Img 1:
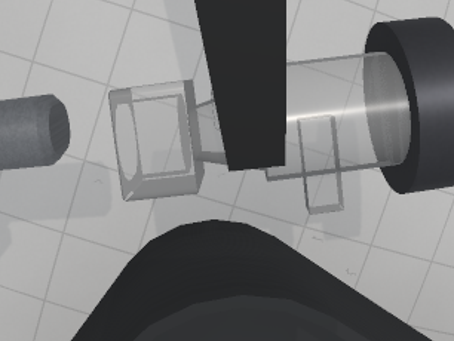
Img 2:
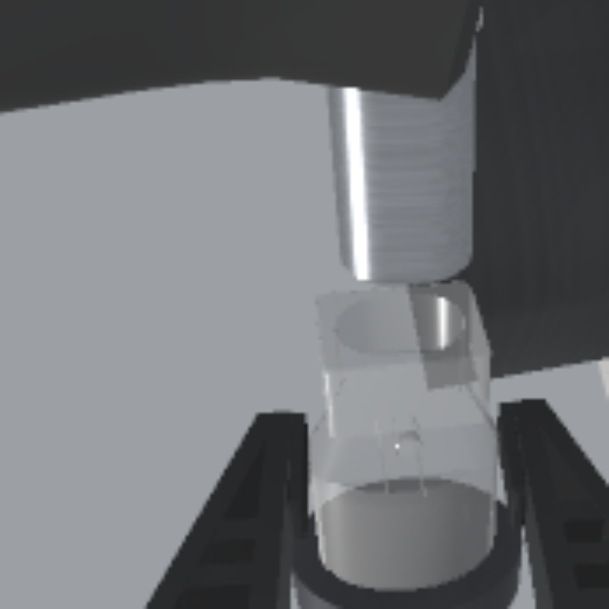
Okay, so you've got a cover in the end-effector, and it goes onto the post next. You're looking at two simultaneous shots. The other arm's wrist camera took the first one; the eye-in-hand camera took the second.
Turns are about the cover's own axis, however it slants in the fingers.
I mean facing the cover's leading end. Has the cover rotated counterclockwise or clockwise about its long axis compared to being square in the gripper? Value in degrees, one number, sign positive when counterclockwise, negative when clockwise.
5
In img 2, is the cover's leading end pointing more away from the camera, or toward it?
Toward
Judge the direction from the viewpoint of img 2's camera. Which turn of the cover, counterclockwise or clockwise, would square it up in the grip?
Clockwise
